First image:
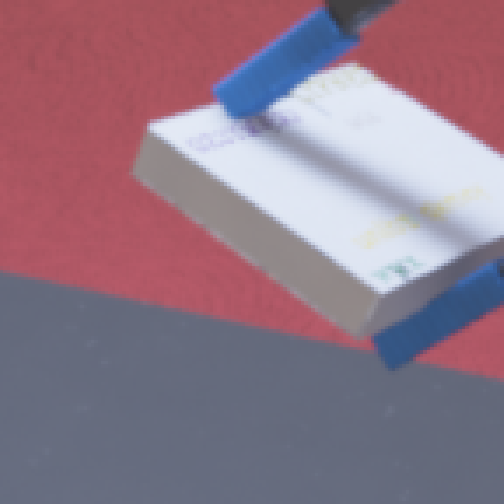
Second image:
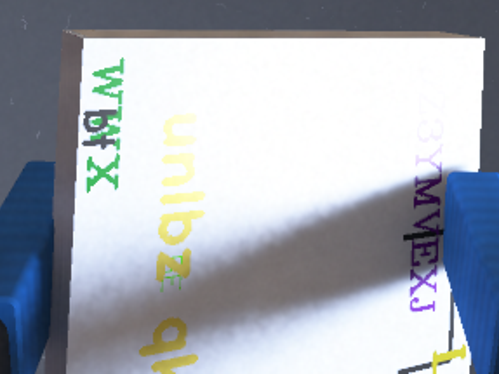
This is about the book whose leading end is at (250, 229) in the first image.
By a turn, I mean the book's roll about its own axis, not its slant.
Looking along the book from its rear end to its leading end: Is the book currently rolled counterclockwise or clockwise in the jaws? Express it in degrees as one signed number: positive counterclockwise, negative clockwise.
-26
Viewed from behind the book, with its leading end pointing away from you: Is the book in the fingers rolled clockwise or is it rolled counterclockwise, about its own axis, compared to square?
clockwise
